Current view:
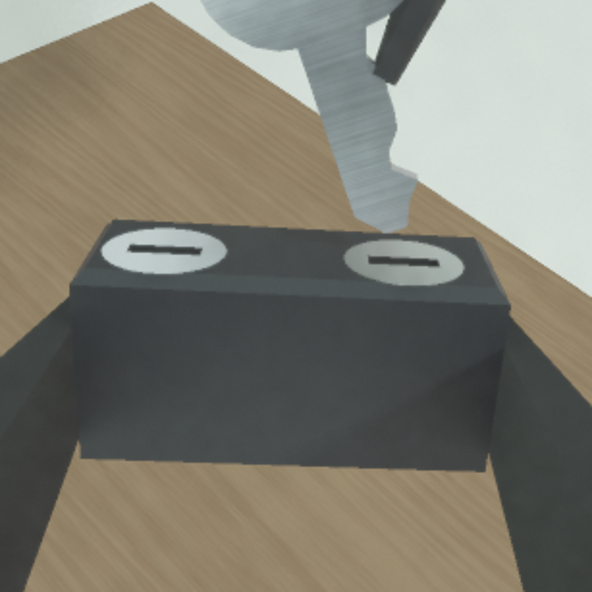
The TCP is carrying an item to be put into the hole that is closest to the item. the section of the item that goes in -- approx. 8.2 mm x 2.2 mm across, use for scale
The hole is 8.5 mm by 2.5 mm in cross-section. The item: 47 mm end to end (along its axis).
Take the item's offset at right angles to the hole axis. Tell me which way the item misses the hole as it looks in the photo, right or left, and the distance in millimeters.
Left, 1 millimeter

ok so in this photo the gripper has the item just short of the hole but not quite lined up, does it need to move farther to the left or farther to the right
farther to the right

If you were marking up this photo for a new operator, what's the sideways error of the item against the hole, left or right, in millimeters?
Left, 1 mm

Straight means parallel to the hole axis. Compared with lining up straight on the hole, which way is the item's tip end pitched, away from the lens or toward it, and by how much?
Away from the lens, 4°

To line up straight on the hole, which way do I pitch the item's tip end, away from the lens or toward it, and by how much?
Toward the lens, 4°

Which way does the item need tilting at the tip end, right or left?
Left

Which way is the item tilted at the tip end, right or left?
Right

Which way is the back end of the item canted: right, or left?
It's canted left.
